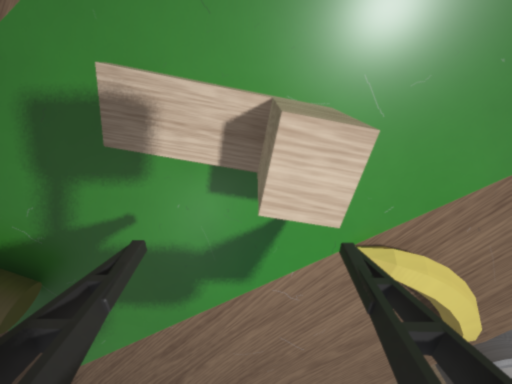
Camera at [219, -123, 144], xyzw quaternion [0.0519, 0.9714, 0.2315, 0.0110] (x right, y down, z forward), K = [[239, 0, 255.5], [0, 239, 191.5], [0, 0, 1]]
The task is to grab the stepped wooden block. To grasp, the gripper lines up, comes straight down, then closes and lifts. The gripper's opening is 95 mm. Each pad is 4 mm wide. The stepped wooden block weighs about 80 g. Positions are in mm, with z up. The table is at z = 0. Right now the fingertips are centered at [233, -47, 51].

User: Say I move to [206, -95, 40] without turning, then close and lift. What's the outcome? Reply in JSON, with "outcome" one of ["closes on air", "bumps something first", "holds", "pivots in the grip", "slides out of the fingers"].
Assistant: {"outcome": "holds"}
